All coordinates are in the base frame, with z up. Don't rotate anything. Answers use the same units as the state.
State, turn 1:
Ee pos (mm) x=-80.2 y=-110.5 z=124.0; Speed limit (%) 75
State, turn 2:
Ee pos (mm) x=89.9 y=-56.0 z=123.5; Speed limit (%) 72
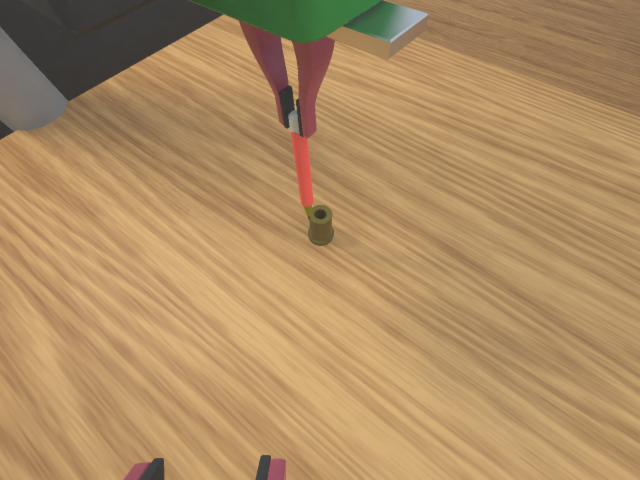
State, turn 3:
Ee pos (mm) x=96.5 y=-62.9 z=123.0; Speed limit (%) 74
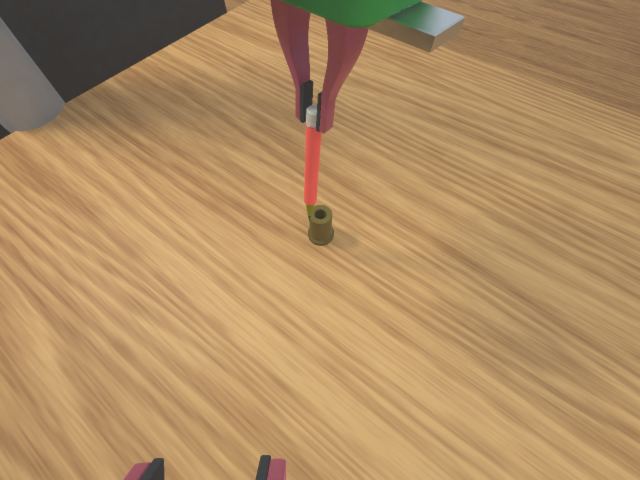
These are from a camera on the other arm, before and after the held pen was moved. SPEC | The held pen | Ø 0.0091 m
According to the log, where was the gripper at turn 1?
x=-80.2 y=-110.5 z=124.0
